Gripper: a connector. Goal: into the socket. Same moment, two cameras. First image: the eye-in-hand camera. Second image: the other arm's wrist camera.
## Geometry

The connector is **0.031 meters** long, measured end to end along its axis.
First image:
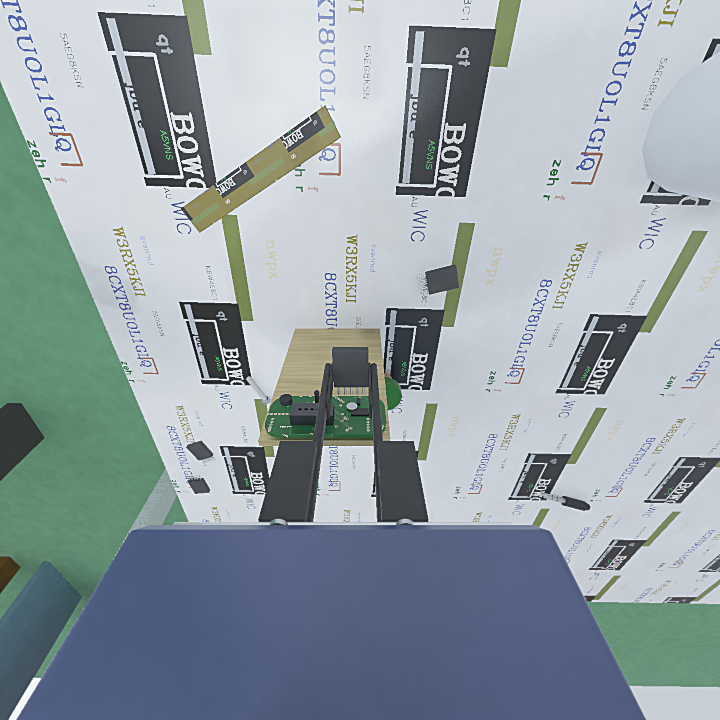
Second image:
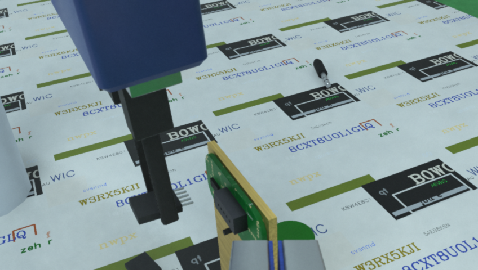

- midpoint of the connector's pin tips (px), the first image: (351, 394)
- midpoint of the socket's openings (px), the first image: (312, 409)
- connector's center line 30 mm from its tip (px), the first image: (350, 350)
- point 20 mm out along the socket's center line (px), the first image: (309, 381)
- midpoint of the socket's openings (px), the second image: (223, 212)
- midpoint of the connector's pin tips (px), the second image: (188, 194)
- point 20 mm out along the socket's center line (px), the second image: (188, 225)
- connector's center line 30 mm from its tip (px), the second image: (135, 210)
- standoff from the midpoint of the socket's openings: 11 mm
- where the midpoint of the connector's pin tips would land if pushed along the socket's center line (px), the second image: (206, 188)
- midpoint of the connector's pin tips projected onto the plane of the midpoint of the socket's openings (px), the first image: (351, 408)

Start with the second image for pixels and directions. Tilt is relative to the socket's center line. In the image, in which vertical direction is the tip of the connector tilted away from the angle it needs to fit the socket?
Down

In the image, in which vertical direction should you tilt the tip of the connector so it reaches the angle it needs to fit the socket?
Up

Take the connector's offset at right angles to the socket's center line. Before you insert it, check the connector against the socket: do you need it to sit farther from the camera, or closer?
Closer

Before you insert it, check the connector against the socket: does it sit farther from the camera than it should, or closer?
Farther

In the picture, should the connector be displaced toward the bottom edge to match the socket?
Yes

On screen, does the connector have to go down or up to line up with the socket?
Down

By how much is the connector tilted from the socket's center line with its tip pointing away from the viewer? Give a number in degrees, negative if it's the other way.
2
